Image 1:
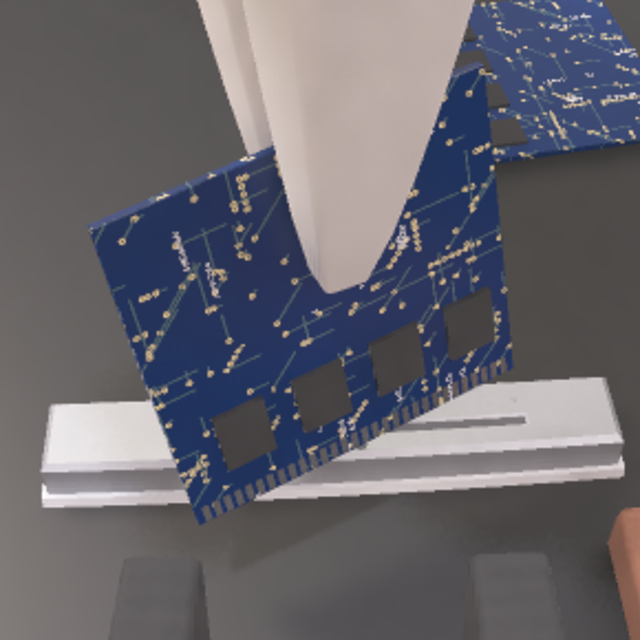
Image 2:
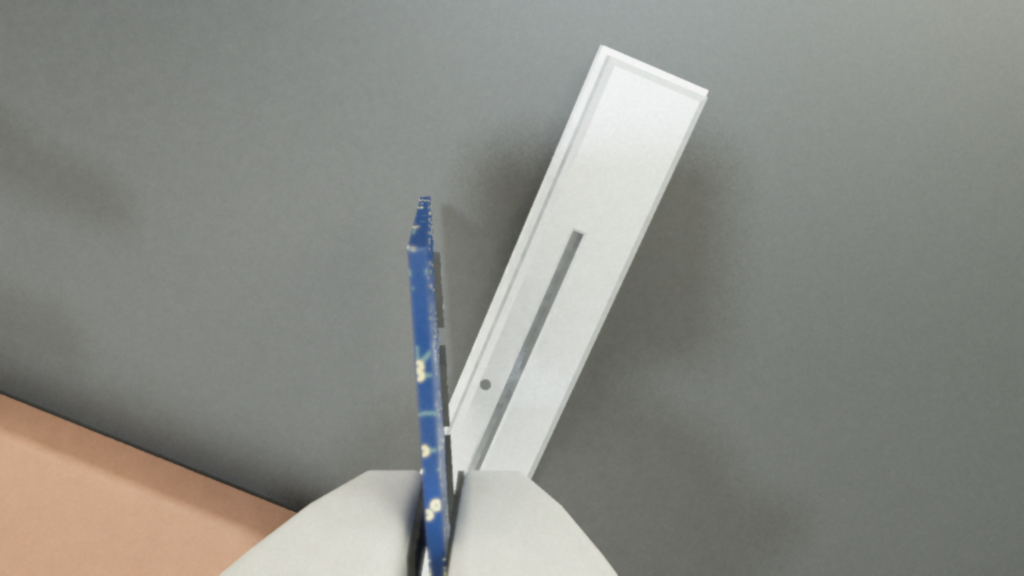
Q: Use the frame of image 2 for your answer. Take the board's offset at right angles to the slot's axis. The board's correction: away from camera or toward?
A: Away from the camera.
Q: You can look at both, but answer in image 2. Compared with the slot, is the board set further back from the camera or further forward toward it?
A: Further forward
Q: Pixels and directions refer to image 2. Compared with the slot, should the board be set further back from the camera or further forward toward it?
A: Further back
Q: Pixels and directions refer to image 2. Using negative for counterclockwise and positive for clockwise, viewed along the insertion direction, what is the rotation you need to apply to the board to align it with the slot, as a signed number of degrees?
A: +24.5°
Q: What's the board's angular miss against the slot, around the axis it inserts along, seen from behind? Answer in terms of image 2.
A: 24.5 degrees counterclockwise
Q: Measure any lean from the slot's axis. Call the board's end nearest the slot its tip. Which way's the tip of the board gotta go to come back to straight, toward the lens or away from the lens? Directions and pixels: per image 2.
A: Toward
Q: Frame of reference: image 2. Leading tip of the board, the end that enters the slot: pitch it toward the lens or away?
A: Toward the lens
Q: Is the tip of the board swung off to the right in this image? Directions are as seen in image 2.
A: No.
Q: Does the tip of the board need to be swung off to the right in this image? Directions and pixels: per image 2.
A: Yes.
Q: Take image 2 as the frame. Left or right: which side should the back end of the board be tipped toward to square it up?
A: Left
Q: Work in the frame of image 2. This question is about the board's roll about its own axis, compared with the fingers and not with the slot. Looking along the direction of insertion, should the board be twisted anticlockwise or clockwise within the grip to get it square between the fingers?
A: clockwise
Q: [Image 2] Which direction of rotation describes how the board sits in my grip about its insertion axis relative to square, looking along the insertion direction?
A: Counterclockwise
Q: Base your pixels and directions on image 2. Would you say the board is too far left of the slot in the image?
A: Yes
